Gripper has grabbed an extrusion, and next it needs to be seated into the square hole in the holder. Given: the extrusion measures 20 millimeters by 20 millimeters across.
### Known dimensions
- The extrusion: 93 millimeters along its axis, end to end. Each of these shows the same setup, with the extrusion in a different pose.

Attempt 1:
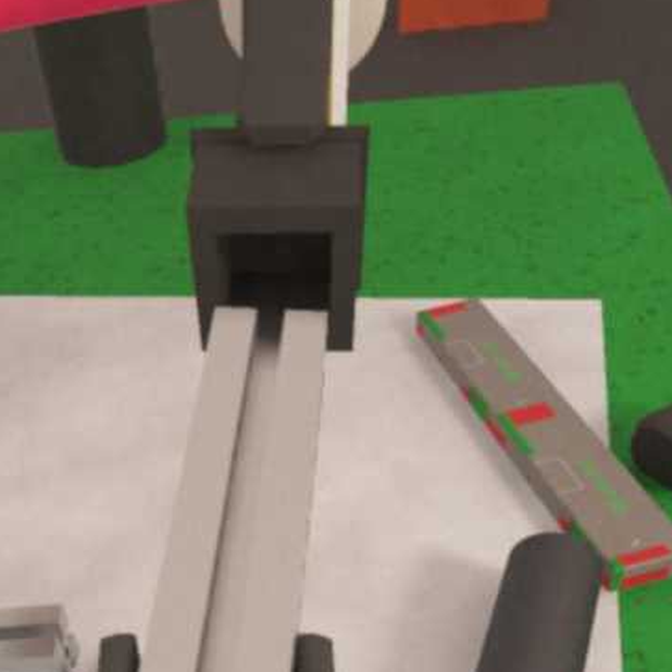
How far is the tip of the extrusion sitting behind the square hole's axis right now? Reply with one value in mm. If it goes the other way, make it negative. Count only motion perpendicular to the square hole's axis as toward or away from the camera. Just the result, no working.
5
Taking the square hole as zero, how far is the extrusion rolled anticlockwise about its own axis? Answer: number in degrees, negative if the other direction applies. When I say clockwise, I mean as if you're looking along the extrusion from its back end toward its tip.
-2
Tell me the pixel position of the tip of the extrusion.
(271, 355)
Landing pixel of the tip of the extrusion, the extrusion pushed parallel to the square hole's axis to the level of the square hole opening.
(275, 306)

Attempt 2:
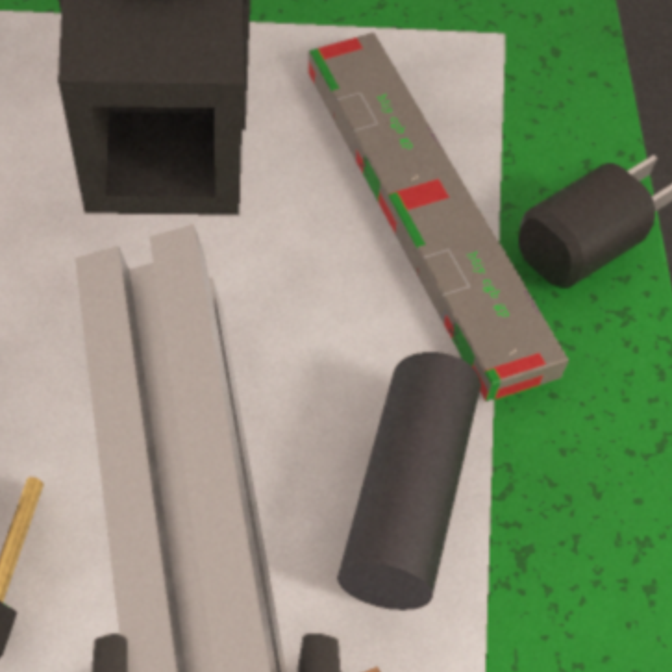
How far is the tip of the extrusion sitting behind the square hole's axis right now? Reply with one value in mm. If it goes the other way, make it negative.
-6
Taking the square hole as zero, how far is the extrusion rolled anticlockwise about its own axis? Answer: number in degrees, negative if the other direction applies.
13
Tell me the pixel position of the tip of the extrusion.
(152, 282)
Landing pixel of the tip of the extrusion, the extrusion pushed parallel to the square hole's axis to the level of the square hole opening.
(155, 128)

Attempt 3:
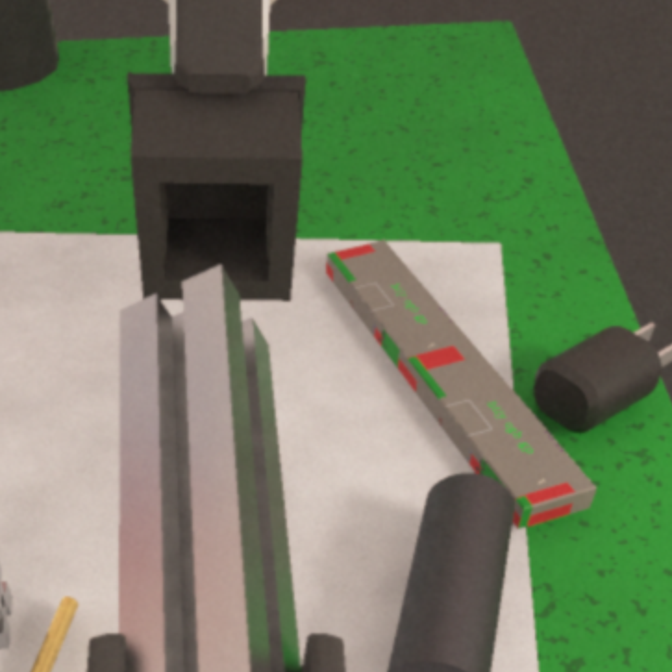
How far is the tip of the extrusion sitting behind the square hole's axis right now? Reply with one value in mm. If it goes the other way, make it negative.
0
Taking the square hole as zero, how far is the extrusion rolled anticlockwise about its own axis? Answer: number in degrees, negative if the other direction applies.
27
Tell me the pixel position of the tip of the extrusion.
(196, 327)
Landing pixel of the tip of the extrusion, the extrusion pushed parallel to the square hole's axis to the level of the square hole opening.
(197, 233)

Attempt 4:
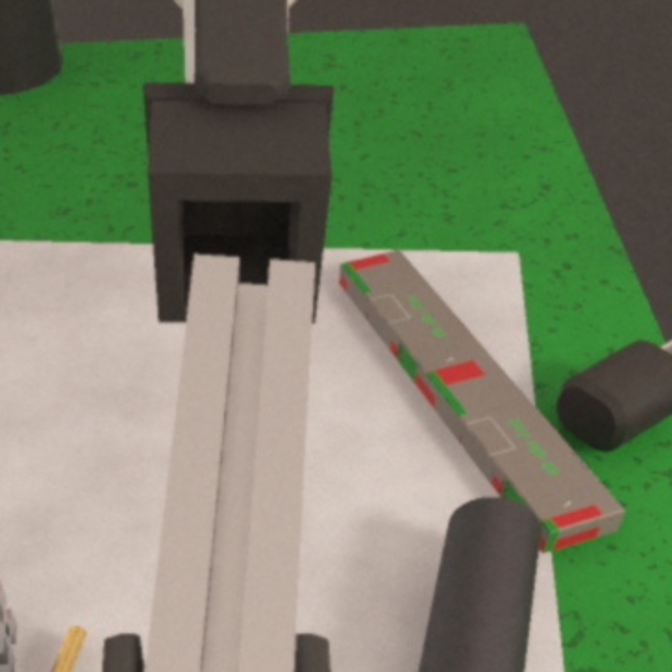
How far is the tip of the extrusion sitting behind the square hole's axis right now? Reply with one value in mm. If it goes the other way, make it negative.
0
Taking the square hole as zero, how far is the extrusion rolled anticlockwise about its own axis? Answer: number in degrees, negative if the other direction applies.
0
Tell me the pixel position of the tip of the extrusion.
(252, 303)
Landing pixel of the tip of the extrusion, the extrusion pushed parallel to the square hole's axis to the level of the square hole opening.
(251, 252)

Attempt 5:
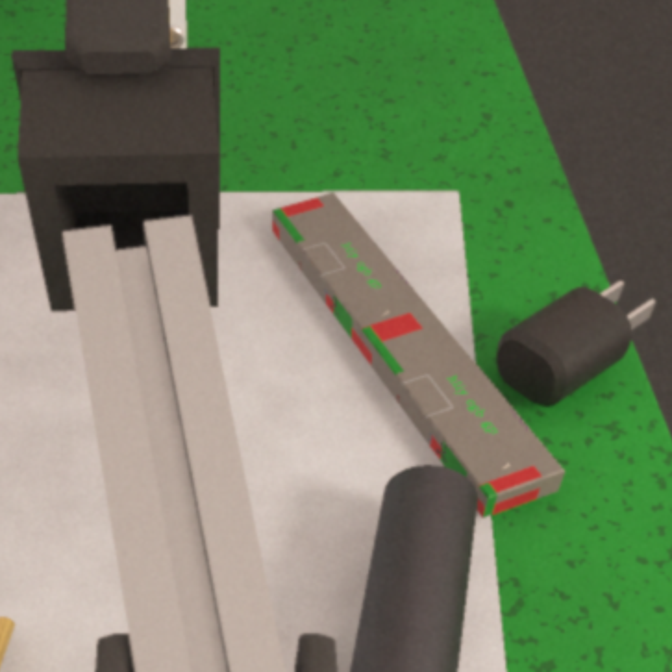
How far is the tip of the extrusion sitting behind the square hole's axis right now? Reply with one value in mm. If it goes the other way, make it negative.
-2
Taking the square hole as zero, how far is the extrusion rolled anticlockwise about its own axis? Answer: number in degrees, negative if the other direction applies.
0
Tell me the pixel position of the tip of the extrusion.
(131, 267)
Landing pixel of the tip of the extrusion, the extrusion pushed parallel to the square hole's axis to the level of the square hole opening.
(131, 229)

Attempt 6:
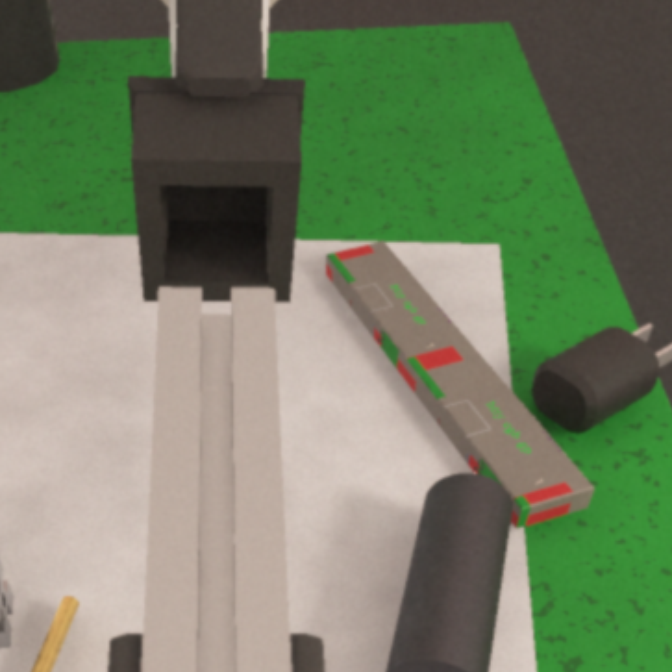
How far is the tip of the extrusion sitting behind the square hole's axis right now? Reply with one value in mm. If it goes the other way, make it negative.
0
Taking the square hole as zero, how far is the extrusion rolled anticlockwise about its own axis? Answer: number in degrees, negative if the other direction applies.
0
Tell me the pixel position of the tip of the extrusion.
(216, 333)
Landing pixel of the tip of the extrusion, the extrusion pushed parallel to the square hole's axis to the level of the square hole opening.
(216, 236)

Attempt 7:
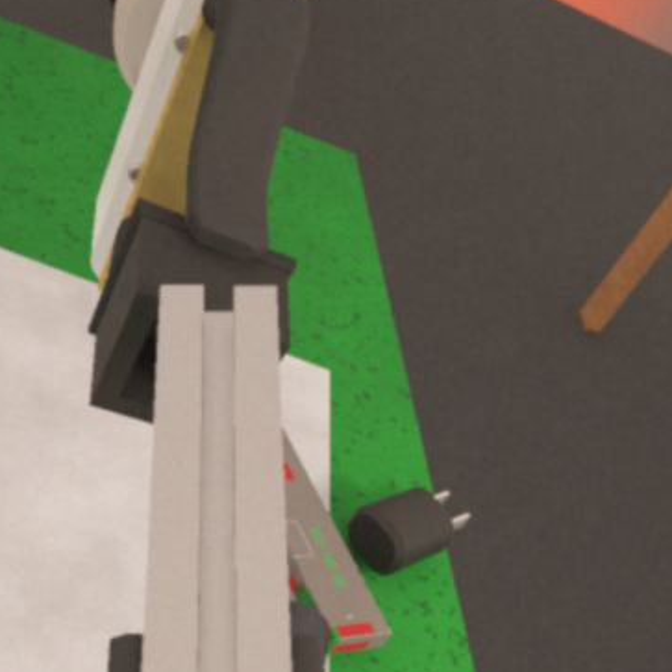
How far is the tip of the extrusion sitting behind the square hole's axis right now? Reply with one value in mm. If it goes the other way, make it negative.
-16
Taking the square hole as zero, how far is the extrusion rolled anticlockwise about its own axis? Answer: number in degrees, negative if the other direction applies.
23
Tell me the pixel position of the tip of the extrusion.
(218, 331)
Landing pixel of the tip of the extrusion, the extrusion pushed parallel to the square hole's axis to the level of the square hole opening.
(218, 311)

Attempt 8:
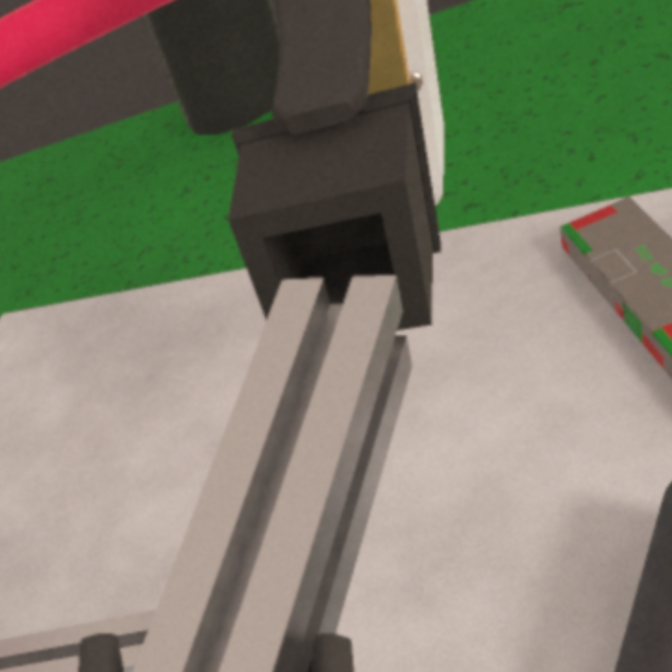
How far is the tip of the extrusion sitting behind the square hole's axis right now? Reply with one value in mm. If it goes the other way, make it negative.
-1
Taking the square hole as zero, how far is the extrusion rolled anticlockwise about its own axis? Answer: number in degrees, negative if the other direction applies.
-1
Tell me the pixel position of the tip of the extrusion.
(349, 324)
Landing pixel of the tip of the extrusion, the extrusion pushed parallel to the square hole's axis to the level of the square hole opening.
(353, 271)
